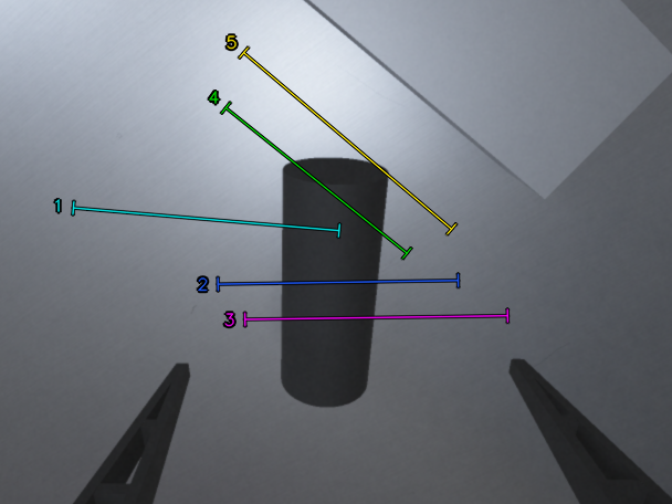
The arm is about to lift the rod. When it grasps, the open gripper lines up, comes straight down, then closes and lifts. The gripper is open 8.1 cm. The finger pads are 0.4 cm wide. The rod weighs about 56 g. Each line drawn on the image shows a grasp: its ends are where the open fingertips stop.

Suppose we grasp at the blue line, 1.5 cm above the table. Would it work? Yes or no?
Yes
